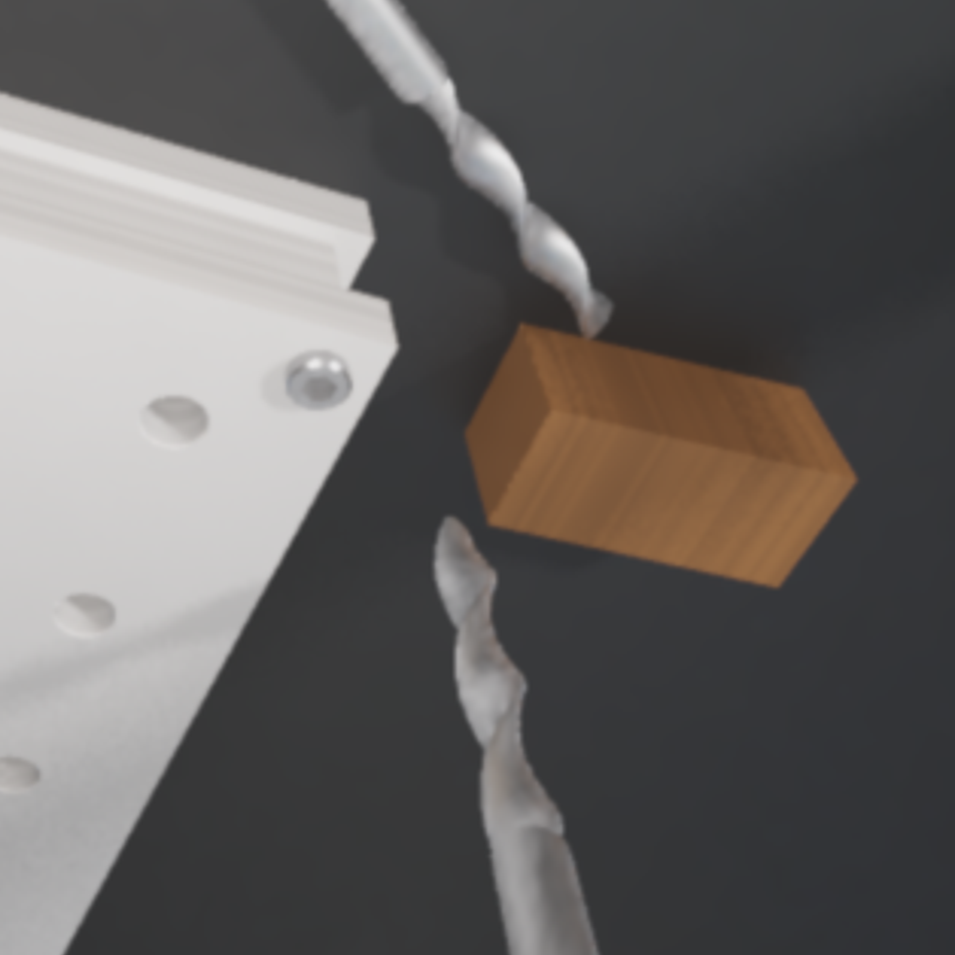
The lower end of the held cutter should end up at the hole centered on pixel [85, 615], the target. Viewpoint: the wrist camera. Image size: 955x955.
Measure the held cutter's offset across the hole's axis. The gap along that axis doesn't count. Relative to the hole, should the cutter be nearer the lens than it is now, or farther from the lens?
Farther
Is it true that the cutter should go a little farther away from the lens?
Yes
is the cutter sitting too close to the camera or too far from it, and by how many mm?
too close to the camera, 10.2 mm
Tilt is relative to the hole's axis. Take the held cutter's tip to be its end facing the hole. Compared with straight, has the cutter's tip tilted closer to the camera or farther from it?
Farther from the camera.
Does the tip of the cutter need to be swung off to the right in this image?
No.
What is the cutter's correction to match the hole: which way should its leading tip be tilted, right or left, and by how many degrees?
Left, 3 degrees
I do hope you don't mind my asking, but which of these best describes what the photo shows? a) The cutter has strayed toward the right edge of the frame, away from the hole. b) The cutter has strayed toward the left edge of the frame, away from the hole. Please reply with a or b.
a
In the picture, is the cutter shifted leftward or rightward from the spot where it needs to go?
It's shifted rightward.
